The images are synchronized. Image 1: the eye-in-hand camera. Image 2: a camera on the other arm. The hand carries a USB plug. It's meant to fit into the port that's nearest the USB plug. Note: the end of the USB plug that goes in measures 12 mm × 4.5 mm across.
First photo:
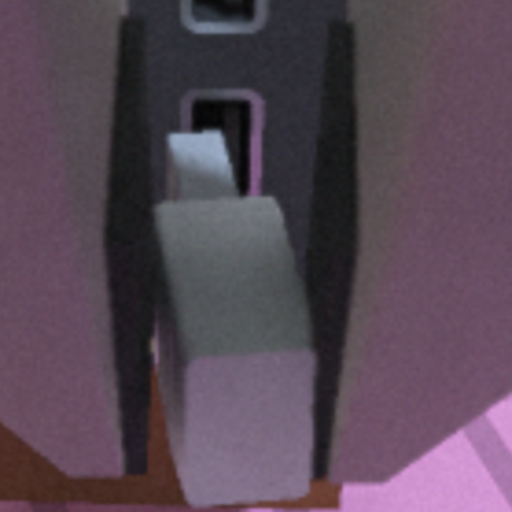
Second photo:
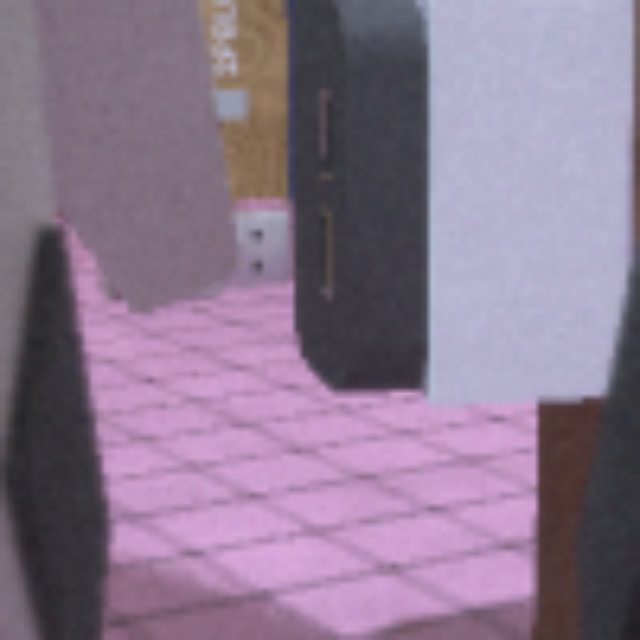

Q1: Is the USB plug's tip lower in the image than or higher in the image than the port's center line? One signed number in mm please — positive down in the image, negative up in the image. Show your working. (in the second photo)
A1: Tip at [284, 247], port at [327, 253]
Gap along the axis ≈ 6.8 mm
Pushed straight in, it lands at [324, 245]
Its miss has a component of 8.1 px up in the image
Scale that way ≈ 5.96 px/mm
Offset = 8.1 / 5.96 = 1.4 mm
Final answer: -1.4
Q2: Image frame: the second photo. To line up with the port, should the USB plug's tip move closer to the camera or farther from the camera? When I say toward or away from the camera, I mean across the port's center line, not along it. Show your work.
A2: The second photo: tip at [284, 247], port at [327, 253]
The first photo: tip at [193, 193], port at [220, 162]
Let g be the gap along the axis, d the offset away from the second photo's camera, and s the offset downward in the second photo
s ≈ -1.4 mm
In the second photo it looks 7.1 mm out along the axis: 0.98 g + 0.21 d = 7.1
In the first photo it looks -2.2 mm across the axis (right is positive): -0.98 d + 0.18 s = -2.2
Solving: g = 6.8 mm, d = 2.0 mm
Final answer: closer
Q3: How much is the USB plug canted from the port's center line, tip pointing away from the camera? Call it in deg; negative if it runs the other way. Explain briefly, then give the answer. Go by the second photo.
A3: If it were straight, the USB plug would be seen about 79° from end-on
It's seen about 70° from end-on
Its tail end leans 79 - 70 = 9° closer to the camera, so its tip points farther from the camera
Final answer: +9
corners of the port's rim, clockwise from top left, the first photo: [191, 97], [252, 98], [248, 223], [190, 221]
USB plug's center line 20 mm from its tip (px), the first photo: [227, 335]
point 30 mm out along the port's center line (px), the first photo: [212, 378]
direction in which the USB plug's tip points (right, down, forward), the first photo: [-0.12, -0.59, 0.80]
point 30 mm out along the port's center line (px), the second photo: [148, 261]
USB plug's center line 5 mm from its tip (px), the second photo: [256, 248]
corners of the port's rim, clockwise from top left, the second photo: [323, 213], [330, 217], [331, 293], [324, 288]
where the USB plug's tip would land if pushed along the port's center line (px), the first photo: [196, 151]
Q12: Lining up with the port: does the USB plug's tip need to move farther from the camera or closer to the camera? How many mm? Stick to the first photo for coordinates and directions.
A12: 0.9 mm farther
